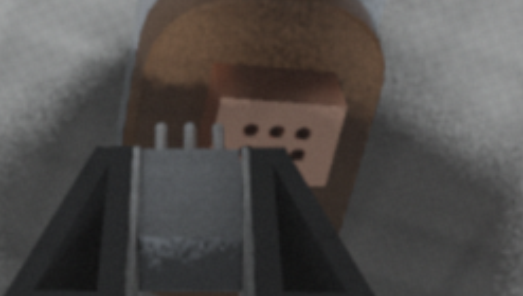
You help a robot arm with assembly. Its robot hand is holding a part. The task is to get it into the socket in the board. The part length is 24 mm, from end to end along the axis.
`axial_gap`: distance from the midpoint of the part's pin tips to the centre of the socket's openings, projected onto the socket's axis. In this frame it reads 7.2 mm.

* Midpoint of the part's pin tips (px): (189, 139)
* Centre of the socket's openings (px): (274, 143)
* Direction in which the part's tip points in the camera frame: [-0.01, -0.62, 0.78]
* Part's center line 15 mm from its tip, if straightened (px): (204, 216)
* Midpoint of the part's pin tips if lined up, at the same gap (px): (283, 177)
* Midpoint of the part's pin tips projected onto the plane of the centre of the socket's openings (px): (183, 105)
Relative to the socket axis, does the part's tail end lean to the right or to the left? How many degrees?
6° left
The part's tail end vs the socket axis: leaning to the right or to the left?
Left
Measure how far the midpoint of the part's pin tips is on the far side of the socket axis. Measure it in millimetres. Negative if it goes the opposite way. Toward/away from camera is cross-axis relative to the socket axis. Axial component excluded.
-9
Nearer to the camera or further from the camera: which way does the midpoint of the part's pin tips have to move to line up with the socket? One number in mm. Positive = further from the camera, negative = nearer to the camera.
9
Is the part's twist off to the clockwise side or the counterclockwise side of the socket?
counterclockwise
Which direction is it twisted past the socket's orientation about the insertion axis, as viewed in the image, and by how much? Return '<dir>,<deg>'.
counterclockwise,9
